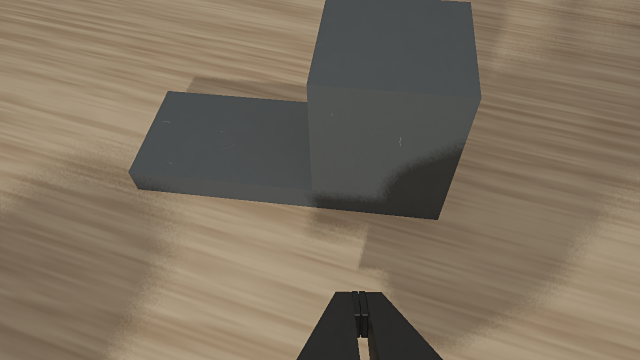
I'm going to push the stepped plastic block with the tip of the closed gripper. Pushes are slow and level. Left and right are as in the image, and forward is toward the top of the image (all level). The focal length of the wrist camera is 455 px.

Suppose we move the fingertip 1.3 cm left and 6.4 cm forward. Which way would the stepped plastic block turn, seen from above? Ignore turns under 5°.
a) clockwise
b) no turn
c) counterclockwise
a
